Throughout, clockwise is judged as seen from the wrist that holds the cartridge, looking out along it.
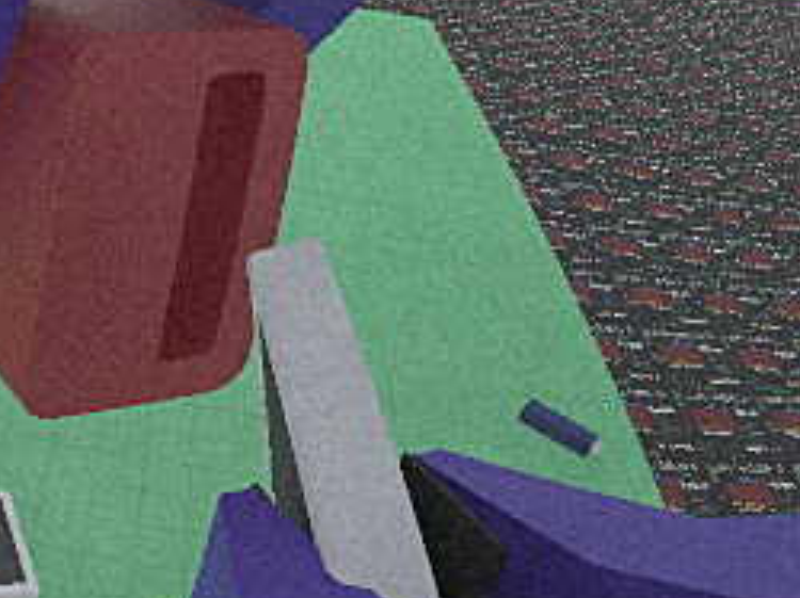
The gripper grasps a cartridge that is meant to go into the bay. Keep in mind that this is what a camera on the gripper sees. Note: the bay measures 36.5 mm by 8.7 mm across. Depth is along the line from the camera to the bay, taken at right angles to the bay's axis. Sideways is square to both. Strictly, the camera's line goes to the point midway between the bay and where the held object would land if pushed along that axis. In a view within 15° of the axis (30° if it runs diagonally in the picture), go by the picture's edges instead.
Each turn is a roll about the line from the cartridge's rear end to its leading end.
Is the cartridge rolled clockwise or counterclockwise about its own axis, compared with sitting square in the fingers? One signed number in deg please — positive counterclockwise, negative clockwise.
22.6
